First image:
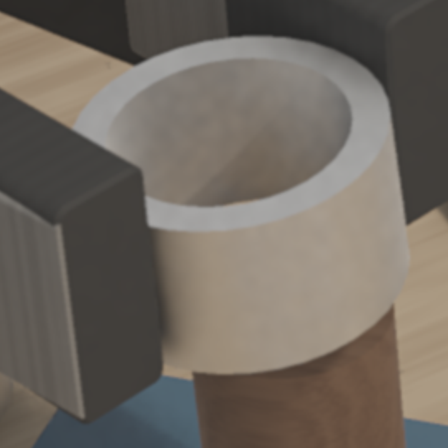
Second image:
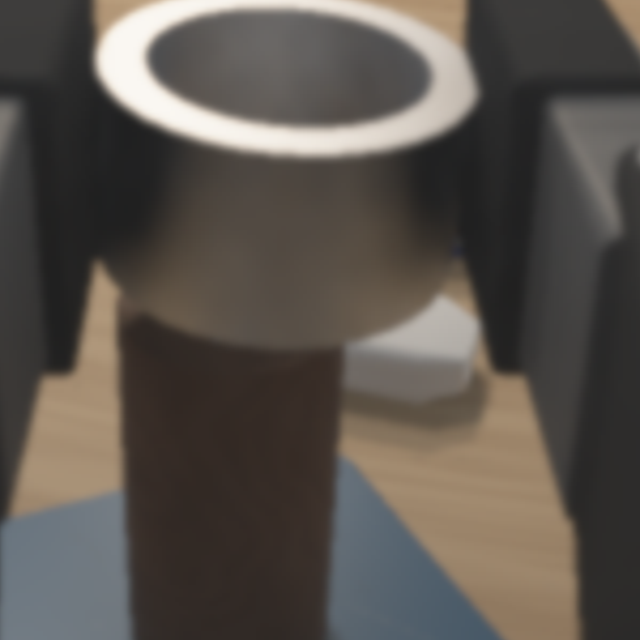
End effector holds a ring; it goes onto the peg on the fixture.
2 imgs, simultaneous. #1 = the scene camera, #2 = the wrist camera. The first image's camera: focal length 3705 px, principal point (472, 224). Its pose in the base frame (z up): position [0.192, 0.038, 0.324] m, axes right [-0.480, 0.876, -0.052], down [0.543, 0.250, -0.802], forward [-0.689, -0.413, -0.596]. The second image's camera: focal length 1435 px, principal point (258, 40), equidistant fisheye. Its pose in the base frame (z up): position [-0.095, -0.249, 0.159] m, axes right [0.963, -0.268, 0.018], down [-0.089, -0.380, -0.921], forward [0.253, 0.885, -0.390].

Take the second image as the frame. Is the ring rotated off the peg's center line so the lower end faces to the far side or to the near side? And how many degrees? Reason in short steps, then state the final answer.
If it were straight, the ring would be seen about 59° from end-on
It's seen about 58° from end-on
Its back end leans 59 - 58 = 1° to the near side, so its lower end points to the far side
Final answer: 1 deg to the far side
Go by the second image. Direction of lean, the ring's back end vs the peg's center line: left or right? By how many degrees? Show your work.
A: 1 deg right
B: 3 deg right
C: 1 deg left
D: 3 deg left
Lower end at (273, 246)
10 mm back along its center line: (281, 151)
If it were straight, that would be at (275, 150)
The difference has a component of 5.6 px right
At about 11.21 px/mm, that's 5.6 / 11.21 = 0.5 mm
Its back end leans asin(0.5 / 10) = 3° that way, so its lower end points left
Final answer: B
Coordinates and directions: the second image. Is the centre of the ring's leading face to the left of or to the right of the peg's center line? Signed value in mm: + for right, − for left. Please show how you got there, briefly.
Lower end at (273, 246), peg at (231, 305)
Gap along the axis ≈ 7.2 mm
Pushed straight on, it lands at (271, 310)
Its miss has a component of 40.1 px right
Scale that way ≈ 10.52 px/mm
Offset = 40.1 / 10.52 = 3.8 mm
Final answer: 3.8
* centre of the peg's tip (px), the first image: (290, 313)
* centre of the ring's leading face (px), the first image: (253, 273)
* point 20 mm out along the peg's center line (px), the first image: (274, 160)
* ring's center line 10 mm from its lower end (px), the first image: (240, 198)
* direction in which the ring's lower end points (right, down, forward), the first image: [0.10, 0.78, 0.61]
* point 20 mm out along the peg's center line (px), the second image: (233, 117)
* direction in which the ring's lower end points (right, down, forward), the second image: [-0.07, 0.91, 0.40]
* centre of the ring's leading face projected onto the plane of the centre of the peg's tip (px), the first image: (259, 327)
